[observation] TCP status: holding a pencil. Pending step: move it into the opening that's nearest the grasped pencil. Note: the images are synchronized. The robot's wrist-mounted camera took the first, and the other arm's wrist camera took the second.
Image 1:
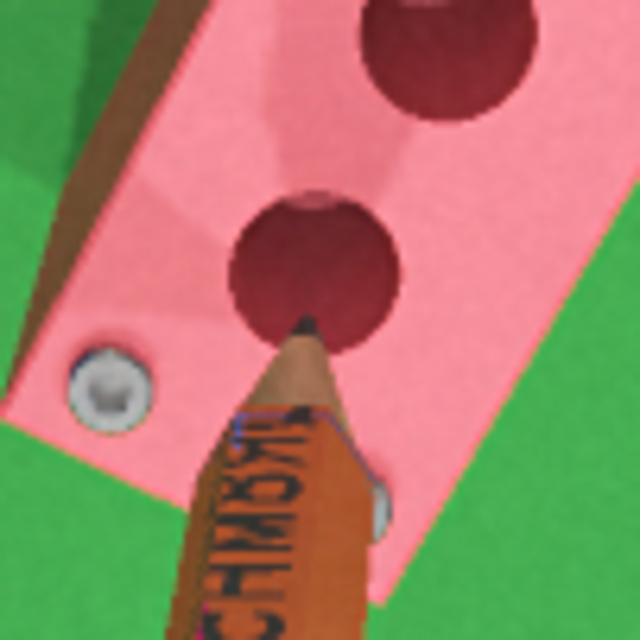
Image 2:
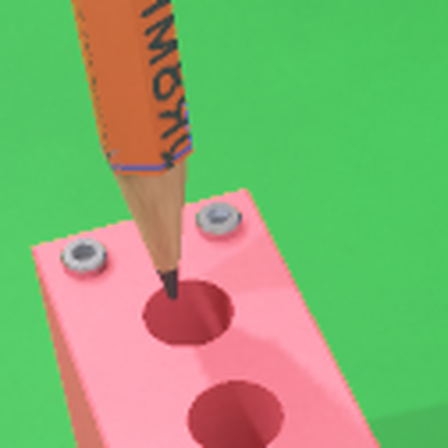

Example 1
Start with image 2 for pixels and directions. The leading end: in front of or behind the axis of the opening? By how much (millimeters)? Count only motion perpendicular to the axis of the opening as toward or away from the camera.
3 mm behind
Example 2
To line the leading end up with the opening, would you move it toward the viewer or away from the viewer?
Toward
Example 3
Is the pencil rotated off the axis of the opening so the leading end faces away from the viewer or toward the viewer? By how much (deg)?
8° toward
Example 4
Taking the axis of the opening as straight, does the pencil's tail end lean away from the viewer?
Yes
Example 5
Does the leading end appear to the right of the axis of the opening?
No
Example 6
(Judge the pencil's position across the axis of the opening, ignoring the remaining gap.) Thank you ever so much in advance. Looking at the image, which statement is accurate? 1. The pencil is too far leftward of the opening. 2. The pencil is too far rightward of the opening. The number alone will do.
1
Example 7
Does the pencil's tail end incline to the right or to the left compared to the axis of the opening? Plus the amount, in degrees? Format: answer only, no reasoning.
2° left
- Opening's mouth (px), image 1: [314, 275]
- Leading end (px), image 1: [307, 322]
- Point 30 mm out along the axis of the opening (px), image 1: [316, 443]
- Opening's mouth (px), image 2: [188, 312]
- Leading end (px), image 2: [173, 297]
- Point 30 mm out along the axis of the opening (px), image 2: [165, 109]
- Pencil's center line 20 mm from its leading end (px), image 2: [147, 153]
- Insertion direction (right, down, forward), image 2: [0.03, 0.59, 0.81]
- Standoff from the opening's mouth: 0 mm
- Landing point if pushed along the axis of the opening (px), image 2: [173, 298]
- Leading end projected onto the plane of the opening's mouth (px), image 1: [307, 321]
